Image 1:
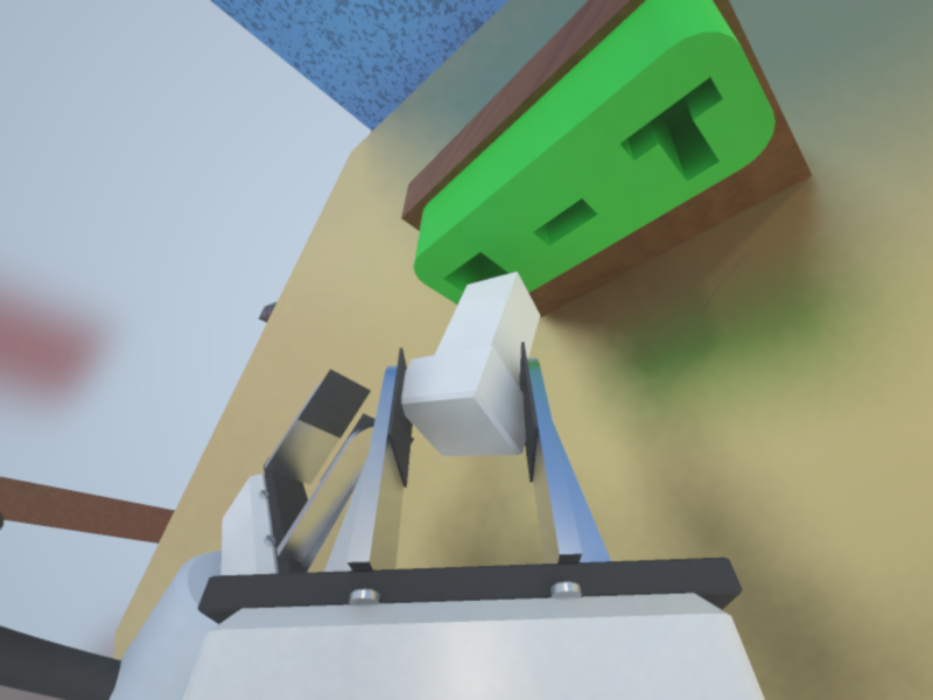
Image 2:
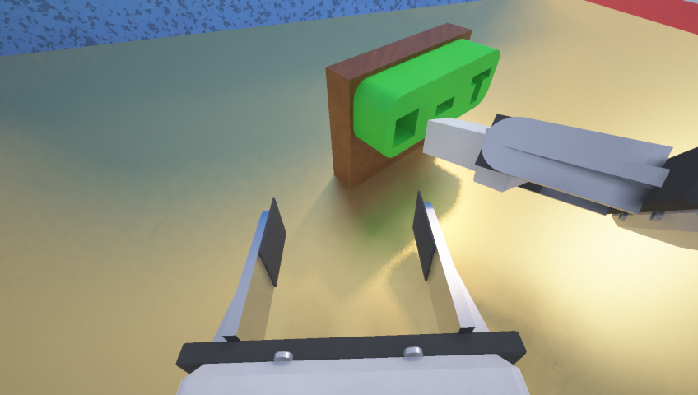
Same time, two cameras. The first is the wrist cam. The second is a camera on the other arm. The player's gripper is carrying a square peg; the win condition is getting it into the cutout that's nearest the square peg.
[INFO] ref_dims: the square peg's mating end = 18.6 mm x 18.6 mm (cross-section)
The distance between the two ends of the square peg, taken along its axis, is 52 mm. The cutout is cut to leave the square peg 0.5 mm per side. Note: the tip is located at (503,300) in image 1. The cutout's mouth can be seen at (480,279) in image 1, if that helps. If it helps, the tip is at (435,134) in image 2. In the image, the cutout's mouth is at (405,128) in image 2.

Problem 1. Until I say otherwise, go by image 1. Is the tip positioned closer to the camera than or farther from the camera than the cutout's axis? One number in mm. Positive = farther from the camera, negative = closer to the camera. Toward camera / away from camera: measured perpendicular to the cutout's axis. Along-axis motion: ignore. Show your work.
Image 1: tip at (503,300), cutout at (480,279)
Image 2: tip at (435,134), cutout at (405,128)
Let g be the gap along the axis, d the offset away from image 1's camera, and s the offset to the right in image 1
s ≈ 8.3 mm
In image 1 it looks 6.3 mm out along the axis: 0.74 g + 0.67 d - 0.02 s = 6.3
In image 2 it looks -5.3 mm across the axis (down is positive): 0.99 d + 0.1 s = -5.3
Solving: g = 14.3 mm, d = -6.2 mm
Final answer: -6.2
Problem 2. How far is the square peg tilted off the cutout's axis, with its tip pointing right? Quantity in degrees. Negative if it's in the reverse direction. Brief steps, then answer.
Tip at (503,300)
50 mm back along its center line: (458,423)
If it were straight, that would be at (501,442)
The difference has a component of 43.3 px left
At about 3.77 px/mm, that's 43.3 / 3.77 = 11.5 mm
Its rear end leans asin(11.5 / 50) = 13° that way, so its tip points right
Final answer: 13
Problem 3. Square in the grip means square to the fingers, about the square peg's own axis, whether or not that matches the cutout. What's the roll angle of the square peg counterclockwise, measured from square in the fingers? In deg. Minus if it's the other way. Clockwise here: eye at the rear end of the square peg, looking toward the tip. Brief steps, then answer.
Across its tip, its midline runs from (480,305) to (529,294)
Square in the fingers, that would run from (477,296) to (531,304)
So it's rolled about 27° counterclockwise
Final answer: 27
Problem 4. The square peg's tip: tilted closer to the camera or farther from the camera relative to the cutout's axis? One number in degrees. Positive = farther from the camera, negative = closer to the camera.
9
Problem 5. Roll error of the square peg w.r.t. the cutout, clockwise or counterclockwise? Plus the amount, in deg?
clockwise, 16°
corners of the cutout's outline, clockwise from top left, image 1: (443,278), (480,251), (518,280), (481,303)
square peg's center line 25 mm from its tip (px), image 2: (474,145)
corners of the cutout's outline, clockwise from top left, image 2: (396,120), (419,107), (414,135), (392,148)
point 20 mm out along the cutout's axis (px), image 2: (432,144)
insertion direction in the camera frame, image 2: [-0.64, -0.56, 0.52]
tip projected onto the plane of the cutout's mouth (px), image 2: (416,124)
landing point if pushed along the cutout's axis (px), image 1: (504,268)
